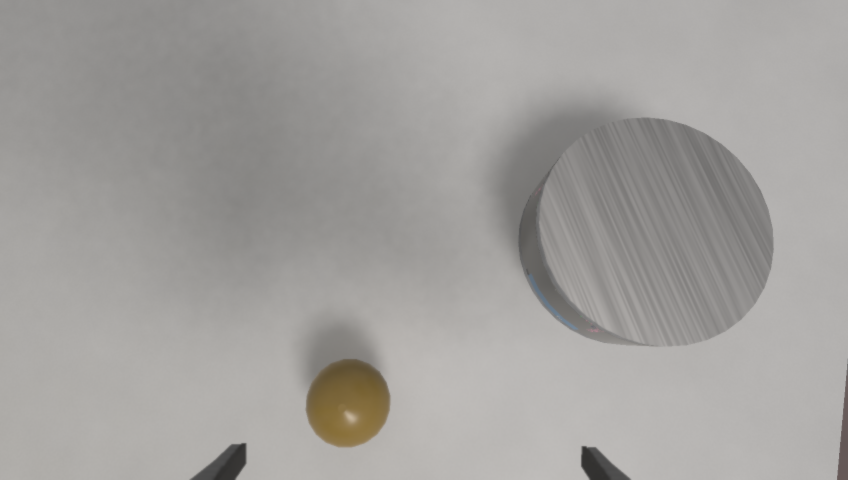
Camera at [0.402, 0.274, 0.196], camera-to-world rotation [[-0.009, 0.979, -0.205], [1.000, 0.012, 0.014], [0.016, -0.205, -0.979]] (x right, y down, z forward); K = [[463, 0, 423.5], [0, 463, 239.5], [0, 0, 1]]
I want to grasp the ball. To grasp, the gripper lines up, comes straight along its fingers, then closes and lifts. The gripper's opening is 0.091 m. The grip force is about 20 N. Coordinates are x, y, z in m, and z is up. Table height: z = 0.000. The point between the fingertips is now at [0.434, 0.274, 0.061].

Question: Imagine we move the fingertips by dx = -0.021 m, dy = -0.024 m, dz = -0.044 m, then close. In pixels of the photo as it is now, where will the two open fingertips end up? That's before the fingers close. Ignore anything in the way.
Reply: [230, 361] and [474, 364]

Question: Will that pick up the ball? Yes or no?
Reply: No

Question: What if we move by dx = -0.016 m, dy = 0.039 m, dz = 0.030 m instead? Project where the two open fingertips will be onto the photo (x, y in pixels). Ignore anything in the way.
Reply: [386, 406] and [802, 411]

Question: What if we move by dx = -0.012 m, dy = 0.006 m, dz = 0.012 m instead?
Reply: [256, 412] and [616, 415]
